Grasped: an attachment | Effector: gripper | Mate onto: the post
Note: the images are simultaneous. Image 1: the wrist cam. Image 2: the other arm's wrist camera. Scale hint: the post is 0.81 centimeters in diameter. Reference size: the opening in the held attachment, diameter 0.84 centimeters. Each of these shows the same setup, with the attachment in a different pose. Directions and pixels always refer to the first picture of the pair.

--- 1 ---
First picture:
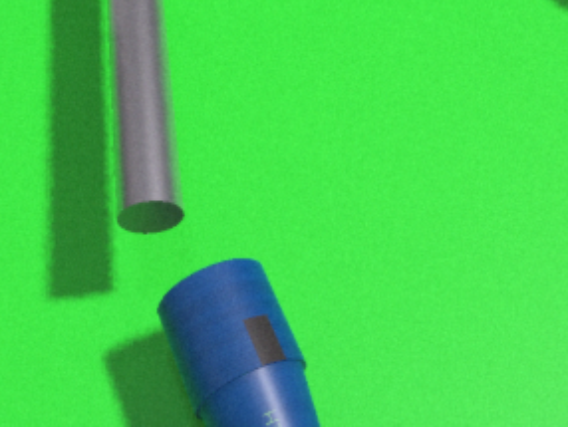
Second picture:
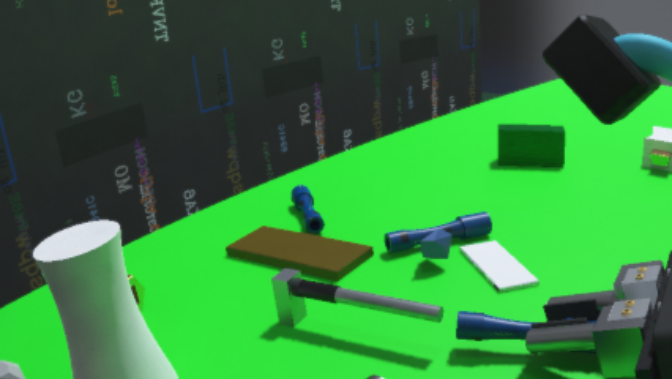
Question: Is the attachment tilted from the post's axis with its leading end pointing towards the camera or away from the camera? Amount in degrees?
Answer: 2 deg towards
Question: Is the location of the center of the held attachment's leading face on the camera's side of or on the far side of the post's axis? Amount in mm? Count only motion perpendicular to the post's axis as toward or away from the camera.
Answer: 7.2 mm to the far side
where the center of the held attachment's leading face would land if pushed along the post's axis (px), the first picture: (204, 239)

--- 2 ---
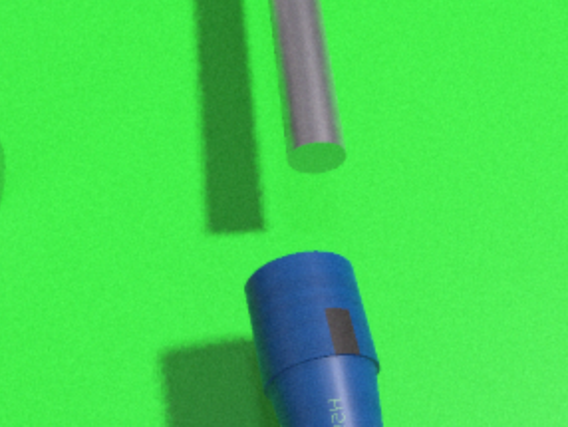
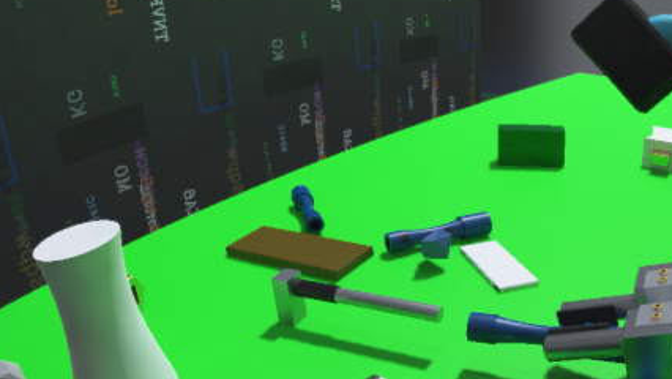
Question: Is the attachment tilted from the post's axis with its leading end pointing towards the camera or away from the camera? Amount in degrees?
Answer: 1 deg away
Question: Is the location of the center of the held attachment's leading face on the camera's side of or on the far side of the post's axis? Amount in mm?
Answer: 0.0 mm
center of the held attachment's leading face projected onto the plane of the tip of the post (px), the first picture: (284, 162)

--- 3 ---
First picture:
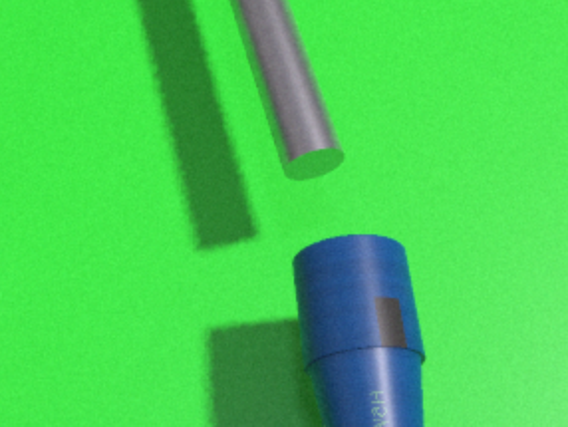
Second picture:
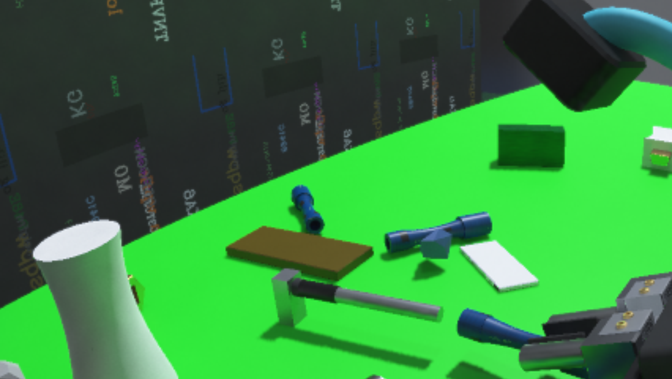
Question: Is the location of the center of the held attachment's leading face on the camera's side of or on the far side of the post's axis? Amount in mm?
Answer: 2.0 mm to the far side
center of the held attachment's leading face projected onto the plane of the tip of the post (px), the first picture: (319, 169)
